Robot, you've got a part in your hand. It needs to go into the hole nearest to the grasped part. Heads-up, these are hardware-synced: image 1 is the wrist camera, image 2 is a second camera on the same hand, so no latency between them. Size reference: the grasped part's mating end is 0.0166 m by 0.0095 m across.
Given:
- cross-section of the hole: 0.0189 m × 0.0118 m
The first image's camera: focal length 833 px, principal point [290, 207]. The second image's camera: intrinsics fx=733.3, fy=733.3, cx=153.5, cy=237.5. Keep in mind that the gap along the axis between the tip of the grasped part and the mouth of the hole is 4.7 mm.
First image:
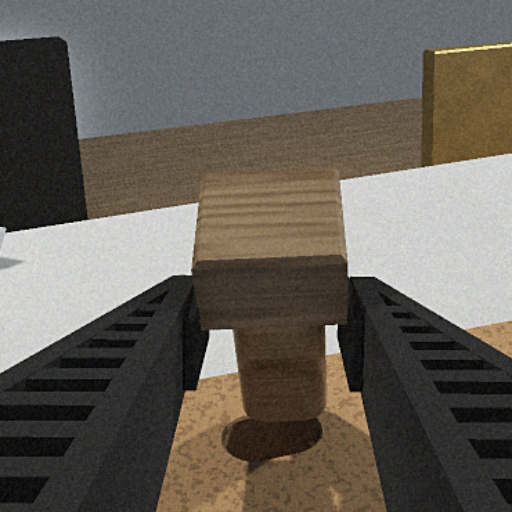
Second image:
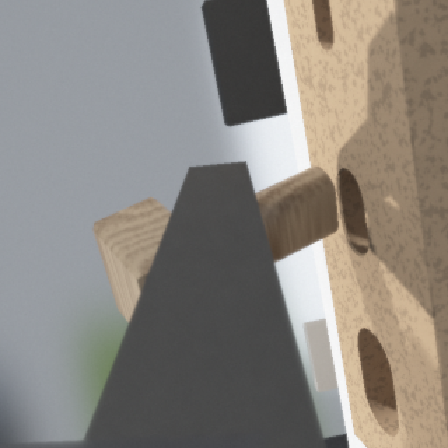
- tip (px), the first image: [284, 400]
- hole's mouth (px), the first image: [272, 433]
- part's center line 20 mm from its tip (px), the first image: [279, 332]
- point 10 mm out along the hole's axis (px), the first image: [272, 393]
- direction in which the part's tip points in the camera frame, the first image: [0.05, 0.77, 0.64]
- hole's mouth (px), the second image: [352, 212]
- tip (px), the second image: [323, 200]
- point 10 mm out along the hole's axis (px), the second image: [308, 224]
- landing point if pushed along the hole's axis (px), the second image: [343, 194]
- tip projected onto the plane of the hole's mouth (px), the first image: [284, 419]
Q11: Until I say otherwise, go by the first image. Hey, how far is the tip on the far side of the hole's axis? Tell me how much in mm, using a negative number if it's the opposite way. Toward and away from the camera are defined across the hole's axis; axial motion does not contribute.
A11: 4.1
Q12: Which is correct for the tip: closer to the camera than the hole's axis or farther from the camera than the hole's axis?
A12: farther
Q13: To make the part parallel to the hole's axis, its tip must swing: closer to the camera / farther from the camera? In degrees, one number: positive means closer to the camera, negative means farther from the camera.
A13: 12.2
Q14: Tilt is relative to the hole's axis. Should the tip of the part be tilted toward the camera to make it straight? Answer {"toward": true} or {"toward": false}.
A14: {"toward": true}
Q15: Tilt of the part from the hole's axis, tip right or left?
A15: right
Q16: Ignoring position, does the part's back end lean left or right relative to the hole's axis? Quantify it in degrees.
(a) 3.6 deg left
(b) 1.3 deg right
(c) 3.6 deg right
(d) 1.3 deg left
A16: a
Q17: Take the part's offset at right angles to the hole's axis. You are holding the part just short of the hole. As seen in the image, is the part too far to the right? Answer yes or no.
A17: Yes
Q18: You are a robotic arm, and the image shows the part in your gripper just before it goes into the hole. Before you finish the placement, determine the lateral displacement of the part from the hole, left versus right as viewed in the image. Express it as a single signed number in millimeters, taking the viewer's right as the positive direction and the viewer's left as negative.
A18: +2.4 mm
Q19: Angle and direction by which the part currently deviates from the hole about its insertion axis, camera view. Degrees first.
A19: 17.1° clockwise
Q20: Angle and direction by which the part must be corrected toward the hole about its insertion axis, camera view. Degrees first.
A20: 17.1° counterclockwise
